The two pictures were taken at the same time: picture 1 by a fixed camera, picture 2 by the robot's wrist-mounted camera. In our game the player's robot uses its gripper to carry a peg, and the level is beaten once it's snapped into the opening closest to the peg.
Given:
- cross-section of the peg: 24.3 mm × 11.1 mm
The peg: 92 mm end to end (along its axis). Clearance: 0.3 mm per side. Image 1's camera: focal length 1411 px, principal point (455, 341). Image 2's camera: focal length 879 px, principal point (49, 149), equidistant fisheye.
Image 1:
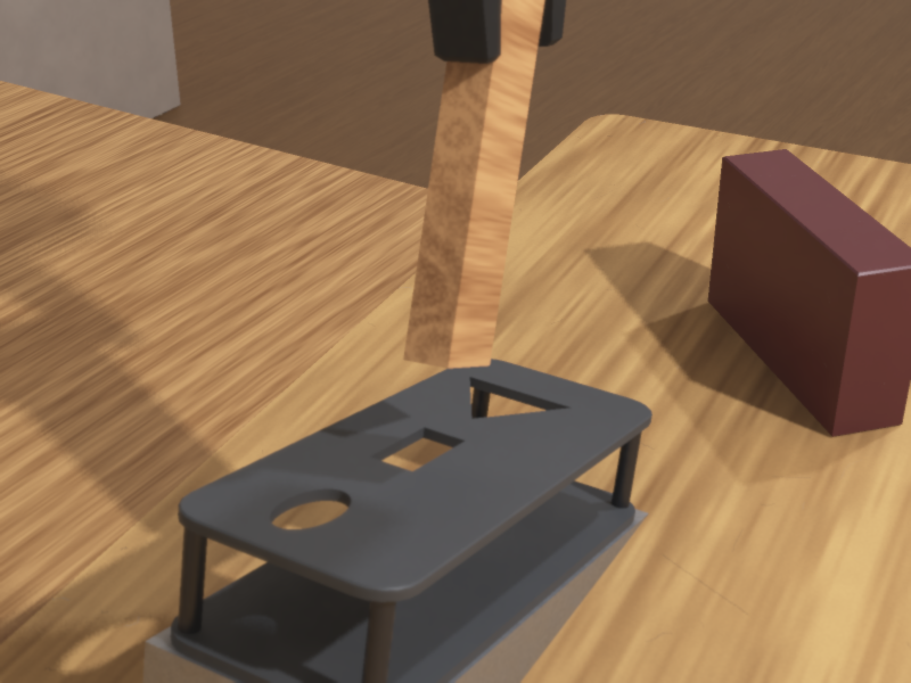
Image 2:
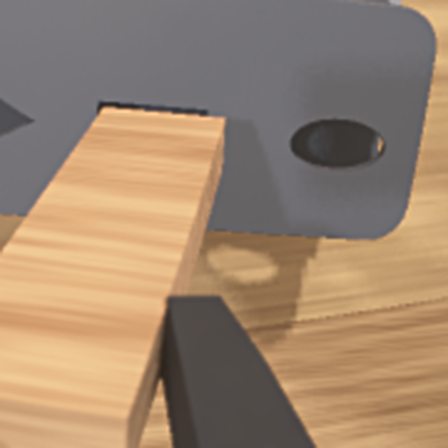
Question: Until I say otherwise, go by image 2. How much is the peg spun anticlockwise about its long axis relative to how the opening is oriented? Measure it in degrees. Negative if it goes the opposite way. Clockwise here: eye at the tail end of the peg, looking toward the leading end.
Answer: 4
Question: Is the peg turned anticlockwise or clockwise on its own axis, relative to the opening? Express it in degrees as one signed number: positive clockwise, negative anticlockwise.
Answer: -4
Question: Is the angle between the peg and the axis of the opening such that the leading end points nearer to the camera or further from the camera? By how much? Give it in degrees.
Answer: Nearer, 1°
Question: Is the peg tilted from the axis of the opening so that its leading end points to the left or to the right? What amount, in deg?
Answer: Right, 14°
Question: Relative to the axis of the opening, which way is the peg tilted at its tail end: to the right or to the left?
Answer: Left
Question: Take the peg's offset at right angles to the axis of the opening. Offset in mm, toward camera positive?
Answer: 4.8 mm
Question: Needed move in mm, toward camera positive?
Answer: -4.8 mm
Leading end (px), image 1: (447, 362)
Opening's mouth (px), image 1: (418, 448)
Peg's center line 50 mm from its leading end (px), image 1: (479, 146)
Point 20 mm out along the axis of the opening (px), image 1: (428, 369)
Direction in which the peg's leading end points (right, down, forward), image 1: [-0.15, 0.99, 0.07]
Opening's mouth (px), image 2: (150, 130)
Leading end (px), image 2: (162, 139)
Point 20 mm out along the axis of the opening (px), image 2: (156, 158)
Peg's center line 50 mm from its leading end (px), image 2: (105, 259)
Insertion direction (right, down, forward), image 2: [0.05, -0.31, 0.95]
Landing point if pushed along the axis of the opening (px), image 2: (155, 108)
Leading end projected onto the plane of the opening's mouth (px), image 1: (436, 455)
